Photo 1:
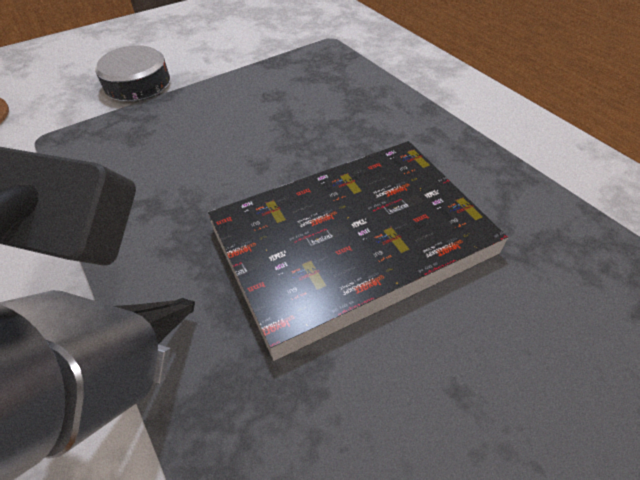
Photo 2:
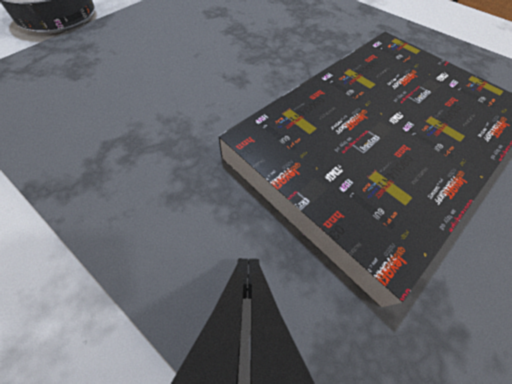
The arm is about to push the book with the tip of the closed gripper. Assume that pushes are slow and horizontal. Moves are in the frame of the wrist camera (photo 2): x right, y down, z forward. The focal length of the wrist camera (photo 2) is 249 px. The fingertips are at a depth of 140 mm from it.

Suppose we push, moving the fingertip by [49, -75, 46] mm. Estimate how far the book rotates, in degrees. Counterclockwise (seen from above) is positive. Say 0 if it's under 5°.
-10

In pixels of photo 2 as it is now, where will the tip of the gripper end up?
[315, 146]

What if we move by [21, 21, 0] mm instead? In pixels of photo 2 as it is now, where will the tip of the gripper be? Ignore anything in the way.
[285, 302]

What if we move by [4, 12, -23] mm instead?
[255, 306]
